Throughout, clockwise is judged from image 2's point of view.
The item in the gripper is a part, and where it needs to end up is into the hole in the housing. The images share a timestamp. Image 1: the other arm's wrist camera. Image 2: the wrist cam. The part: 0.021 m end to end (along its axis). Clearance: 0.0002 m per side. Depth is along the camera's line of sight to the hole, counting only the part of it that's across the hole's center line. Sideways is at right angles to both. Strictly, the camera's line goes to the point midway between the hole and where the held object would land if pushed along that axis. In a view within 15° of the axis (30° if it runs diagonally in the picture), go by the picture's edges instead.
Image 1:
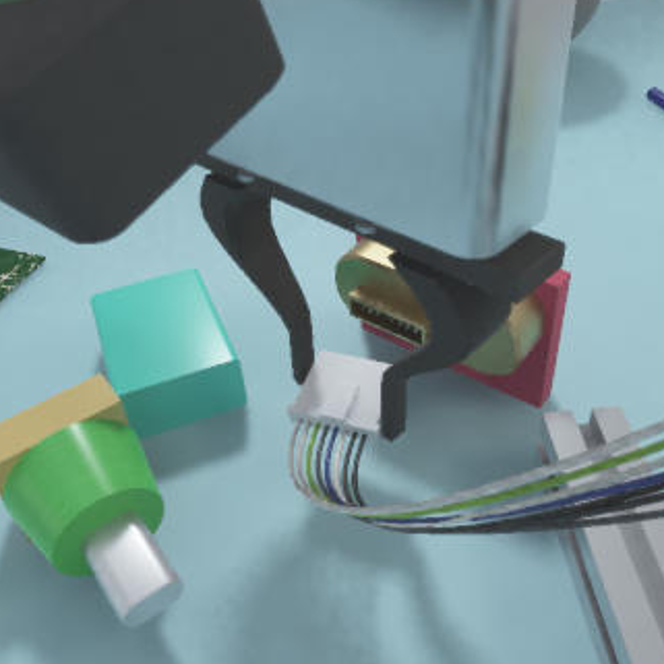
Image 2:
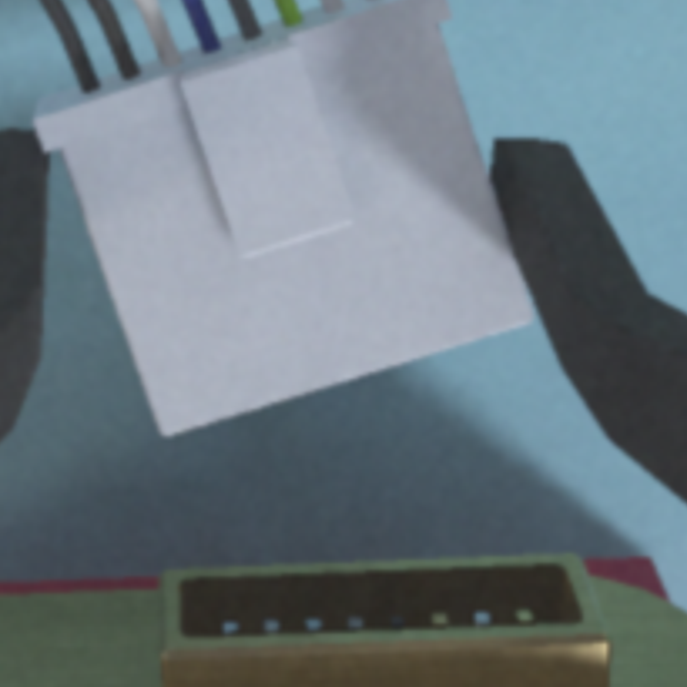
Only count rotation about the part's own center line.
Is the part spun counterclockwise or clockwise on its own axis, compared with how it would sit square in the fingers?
clockwise

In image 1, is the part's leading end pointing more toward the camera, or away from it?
away

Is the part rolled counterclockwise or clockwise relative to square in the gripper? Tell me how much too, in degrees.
clockwise, 2°
